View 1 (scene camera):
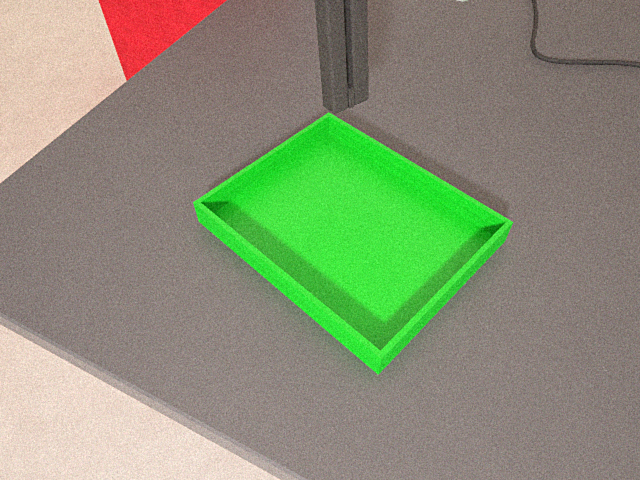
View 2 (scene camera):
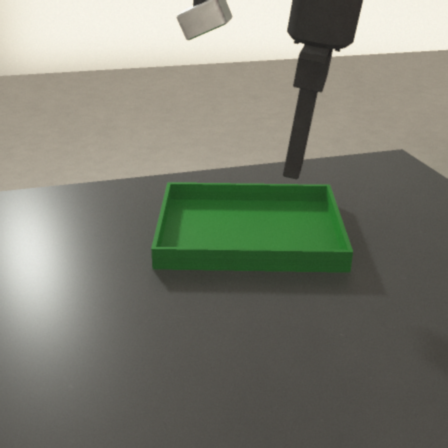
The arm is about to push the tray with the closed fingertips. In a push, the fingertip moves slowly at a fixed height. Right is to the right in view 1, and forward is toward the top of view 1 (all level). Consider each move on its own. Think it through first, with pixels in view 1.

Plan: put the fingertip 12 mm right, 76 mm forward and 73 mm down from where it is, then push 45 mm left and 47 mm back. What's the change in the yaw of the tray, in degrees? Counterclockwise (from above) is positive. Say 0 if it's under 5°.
Center of mass: (349, 226)
Path: (354, 118) to (304, 153)
Looking along the push, its line passes 81 mm right of the center of mass.
Pushing on the right turns it counterclockwise.
Answer: 21

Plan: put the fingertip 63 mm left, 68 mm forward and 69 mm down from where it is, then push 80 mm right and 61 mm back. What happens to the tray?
Center of mass: (349, 226)
Path: (272, 121) to (363, 166)
Looking along the push, its line passes 54 mm left of the center of mass.
Pushing on the left turns it clockwise.
Answer: It slides, and turns clockwise by about 20° (seen from above).

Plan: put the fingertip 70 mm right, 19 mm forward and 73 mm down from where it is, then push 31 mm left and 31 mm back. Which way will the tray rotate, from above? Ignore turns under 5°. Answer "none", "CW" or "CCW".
Center of mass: (349, 226)
Path: (424, 159) to (391, 185)
Looking along the push, its line passes 2 mm right of the center of mass.
That leaves almost no lever to turn it.
Answer: none
